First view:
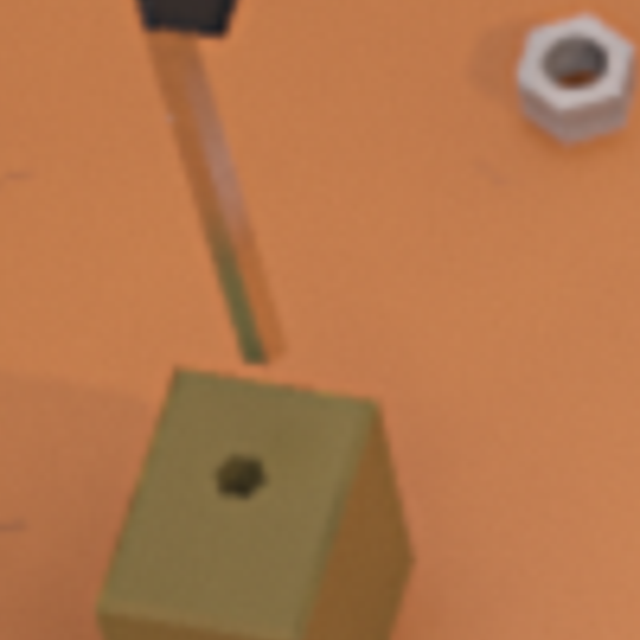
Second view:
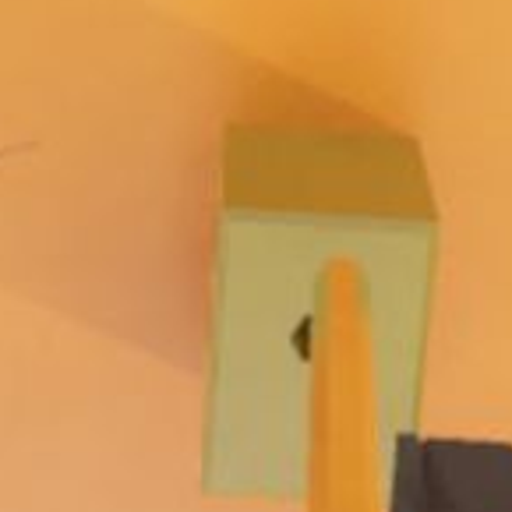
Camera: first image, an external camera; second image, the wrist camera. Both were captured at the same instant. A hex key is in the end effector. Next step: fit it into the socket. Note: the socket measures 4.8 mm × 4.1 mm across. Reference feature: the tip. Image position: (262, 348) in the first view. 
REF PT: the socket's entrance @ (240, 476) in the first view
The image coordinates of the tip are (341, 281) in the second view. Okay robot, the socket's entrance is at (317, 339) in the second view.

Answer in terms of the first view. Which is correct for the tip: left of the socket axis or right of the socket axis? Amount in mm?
4.5 mm right
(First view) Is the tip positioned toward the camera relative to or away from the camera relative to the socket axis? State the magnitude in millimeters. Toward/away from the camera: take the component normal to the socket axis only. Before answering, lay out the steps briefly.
The first view: tip at (262, 348), socket at (240, 476)
The second view: tip at (341, 281), socket at (317, 339)
Let g be the gap along the axis, d the offset away from the first view's camera, and s the offset to the right in the first view
s ≈ 4.5 mm
In the first view it looks 9.8 mm out along the axis: 0.59 g + 0.81 d - 0.01 s = 9.8
In the second view it looks -4.3 mm out along the axis: 0.38 g - 0.88 d - 0.28 s = -4.3
Solving: g = 7.5 mm, d = 6.7 mm
So: 6.7 mm away
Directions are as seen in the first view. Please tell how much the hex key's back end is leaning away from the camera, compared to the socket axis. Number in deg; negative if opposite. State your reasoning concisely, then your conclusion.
If it were straight, the hex key would be seen about 37° from end-on
It's seen about 39° from end-on
Its back end leans 39 - 37 = 2° away from the camera, so its tip points toward the camera
So: 2
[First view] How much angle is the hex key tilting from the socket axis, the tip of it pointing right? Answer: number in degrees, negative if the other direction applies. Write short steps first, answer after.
Tip at (262, 348)
30 mm back along its center line: (193, 116)
If it were straight, that would be at (206, 121)
The difference has a component of 11.4 px left
At about 12.62 px/mm, that's 11.4 / 12.62 = 0.9 mm
Its back end leans asin(0.9 / 30) = 2° that way, so its tip points right
So: 2
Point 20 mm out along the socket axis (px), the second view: (326, 444)
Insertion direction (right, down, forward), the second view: [-0.03, -0.22, 0.98]
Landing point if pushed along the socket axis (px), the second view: (337, 248)
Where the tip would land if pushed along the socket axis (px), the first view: (276, 401)
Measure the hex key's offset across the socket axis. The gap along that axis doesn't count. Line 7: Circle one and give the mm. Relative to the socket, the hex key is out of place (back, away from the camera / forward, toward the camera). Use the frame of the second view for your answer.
Forward, toward the camera, 7.7 mm
